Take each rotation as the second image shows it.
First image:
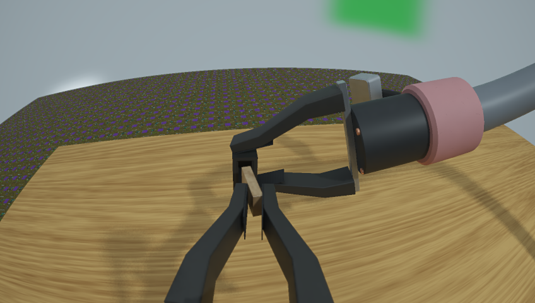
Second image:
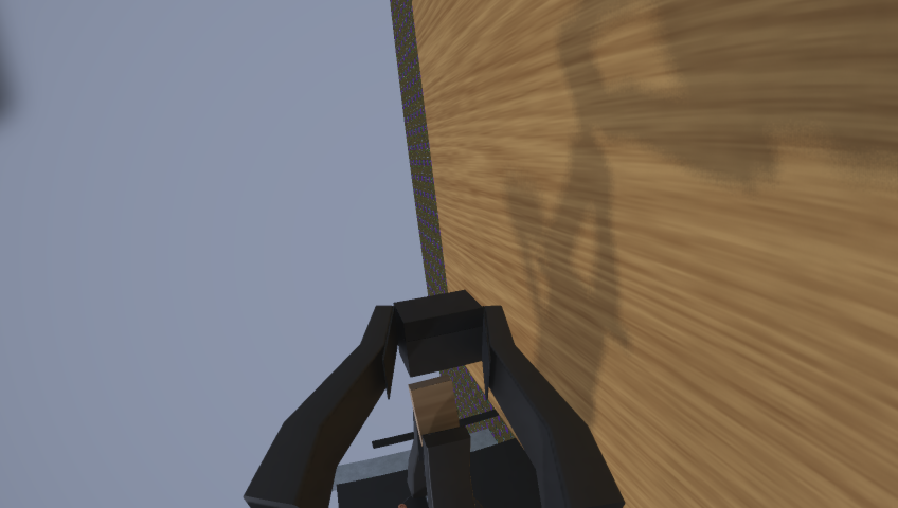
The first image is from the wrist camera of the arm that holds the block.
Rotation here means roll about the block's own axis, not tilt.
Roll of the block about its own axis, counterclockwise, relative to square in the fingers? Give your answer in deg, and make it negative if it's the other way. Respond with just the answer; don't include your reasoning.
1
